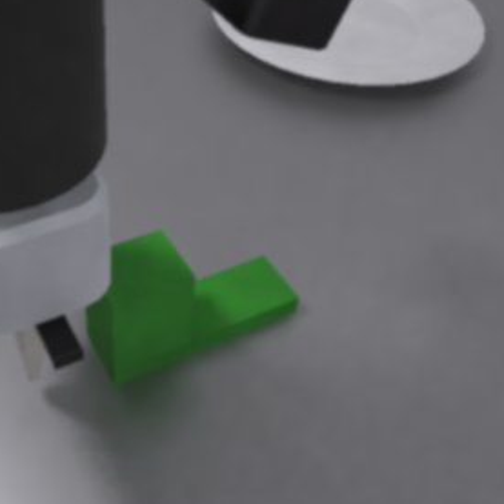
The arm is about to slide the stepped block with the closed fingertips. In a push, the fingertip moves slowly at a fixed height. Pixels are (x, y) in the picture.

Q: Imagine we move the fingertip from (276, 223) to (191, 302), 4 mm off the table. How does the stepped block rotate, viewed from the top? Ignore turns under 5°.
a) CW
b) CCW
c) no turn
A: a
